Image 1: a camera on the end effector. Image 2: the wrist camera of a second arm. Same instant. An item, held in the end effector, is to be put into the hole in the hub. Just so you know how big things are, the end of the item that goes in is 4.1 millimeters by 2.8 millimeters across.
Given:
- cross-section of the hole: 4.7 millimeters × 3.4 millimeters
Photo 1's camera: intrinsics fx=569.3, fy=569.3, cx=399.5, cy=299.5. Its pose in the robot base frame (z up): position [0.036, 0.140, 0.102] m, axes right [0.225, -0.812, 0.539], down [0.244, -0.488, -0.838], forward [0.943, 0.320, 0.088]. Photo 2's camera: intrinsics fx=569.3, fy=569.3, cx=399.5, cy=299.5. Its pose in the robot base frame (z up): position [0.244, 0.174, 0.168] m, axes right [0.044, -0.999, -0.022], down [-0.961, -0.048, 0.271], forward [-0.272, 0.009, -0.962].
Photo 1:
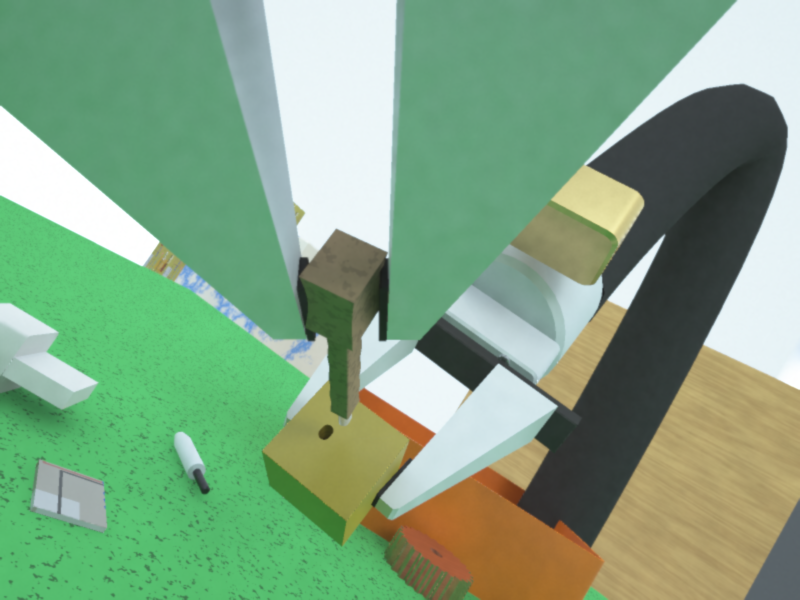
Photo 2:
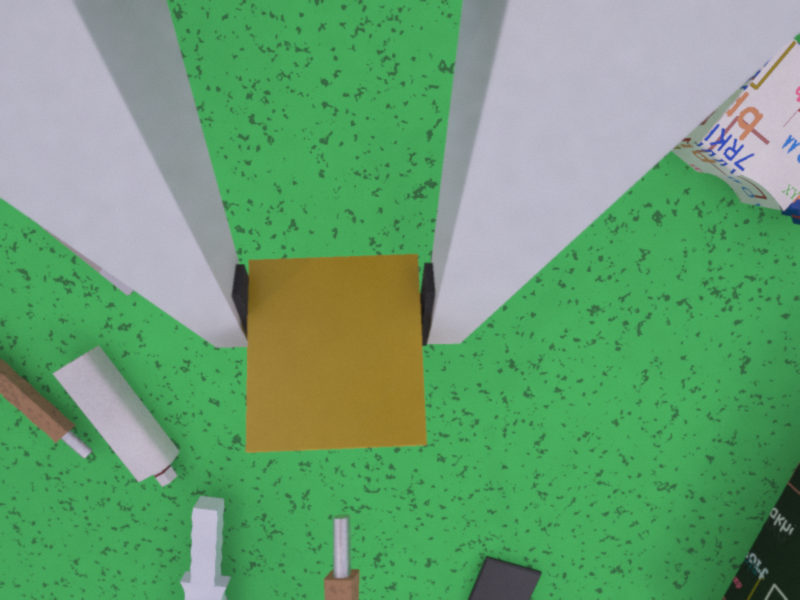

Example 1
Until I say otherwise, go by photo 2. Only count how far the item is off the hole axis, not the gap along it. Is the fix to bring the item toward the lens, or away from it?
Away from the lens, 3 mm.

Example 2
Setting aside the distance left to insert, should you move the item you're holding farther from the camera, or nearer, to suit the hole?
Farther

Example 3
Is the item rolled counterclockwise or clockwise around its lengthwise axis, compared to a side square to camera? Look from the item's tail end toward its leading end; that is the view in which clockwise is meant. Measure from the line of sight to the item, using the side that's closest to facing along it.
Counterclockwise

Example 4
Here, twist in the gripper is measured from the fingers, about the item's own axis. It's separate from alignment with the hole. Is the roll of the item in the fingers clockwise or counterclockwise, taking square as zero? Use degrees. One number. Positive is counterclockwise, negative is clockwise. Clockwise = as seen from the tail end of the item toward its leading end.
-28
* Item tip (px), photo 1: [345, 419]
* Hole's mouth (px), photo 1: [325, 432]
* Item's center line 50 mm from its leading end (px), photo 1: [344, 321]
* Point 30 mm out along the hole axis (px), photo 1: [327, 384]
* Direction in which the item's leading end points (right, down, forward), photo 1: [-0.08, 0.54, 0.84]
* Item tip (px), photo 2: [341, 516]
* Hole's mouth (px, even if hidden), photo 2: [317, 446]
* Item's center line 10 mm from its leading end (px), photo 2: [342, 576]
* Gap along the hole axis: 12 mm
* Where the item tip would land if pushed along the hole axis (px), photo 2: [340, 445]
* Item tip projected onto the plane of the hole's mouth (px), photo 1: [343, 436]
